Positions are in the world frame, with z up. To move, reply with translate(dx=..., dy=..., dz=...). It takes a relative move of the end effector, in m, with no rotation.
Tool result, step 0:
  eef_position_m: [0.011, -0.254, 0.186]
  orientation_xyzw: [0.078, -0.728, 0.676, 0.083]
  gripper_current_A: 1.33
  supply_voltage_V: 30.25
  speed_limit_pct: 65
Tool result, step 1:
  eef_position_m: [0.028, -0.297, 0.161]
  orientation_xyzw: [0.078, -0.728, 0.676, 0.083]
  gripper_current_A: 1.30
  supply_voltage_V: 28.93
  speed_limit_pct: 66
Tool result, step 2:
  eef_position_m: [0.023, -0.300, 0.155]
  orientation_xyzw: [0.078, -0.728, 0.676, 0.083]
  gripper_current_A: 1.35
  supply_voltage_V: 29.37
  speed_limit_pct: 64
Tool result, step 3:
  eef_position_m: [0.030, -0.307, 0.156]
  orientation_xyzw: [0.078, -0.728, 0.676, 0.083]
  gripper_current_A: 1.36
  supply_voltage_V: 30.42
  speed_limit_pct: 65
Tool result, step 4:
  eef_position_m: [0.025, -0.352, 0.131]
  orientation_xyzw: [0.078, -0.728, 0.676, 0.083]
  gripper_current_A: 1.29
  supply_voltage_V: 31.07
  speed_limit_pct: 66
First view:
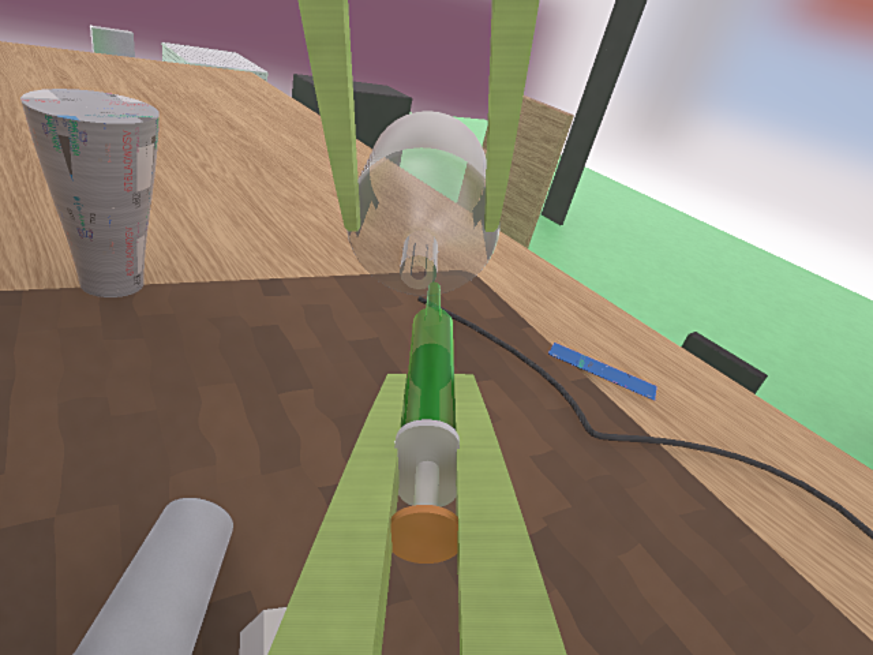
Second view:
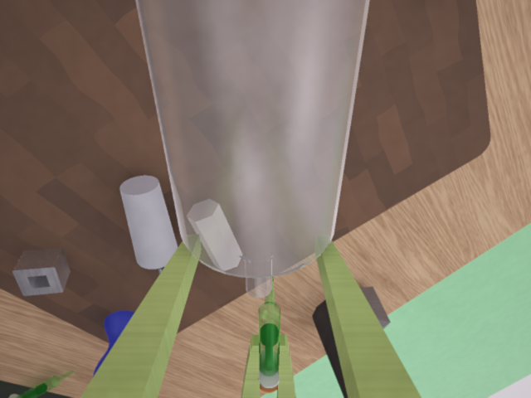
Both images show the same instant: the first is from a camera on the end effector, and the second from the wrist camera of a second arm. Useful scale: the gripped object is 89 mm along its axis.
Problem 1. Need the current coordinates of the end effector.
[0.025, -0.352, 0.131]
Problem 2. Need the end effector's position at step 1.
[0.028, -0.297, 0.161]
